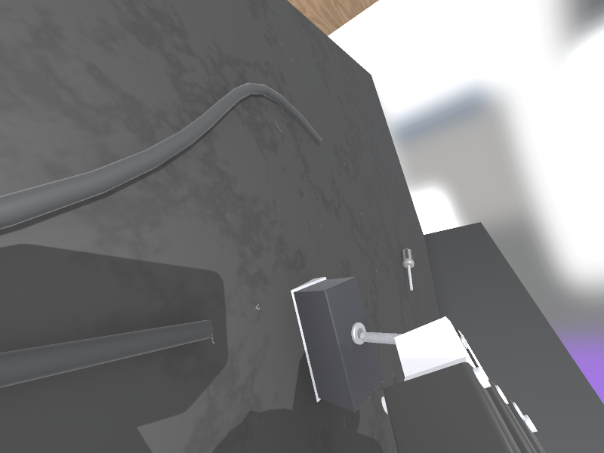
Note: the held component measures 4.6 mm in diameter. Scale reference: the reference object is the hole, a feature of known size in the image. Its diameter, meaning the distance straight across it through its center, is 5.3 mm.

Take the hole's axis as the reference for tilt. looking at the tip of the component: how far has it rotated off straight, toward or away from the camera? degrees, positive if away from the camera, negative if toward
-2°
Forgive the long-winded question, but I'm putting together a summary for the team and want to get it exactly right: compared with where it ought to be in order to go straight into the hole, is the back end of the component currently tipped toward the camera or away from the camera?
Away
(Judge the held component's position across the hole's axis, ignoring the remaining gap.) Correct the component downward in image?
No
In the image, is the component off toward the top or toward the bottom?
Bottom
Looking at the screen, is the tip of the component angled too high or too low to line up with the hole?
Too low
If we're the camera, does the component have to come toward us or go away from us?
away from us
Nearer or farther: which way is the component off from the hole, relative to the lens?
Nearer
